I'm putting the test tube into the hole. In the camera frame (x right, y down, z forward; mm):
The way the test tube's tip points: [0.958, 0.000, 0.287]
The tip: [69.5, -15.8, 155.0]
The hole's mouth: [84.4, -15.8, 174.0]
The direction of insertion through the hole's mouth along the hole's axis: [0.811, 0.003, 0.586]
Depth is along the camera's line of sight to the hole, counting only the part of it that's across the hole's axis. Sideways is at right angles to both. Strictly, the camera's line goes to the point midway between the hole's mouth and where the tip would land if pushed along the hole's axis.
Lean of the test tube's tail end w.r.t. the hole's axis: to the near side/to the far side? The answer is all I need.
Far side
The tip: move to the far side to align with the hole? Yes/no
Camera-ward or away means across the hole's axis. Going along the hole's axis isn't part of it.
Yes
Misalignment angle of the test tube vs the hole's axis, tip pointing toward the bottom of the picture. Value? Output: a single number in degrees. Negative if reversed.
-4
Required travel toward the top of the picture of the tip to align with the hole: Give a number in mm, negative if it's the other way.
-1
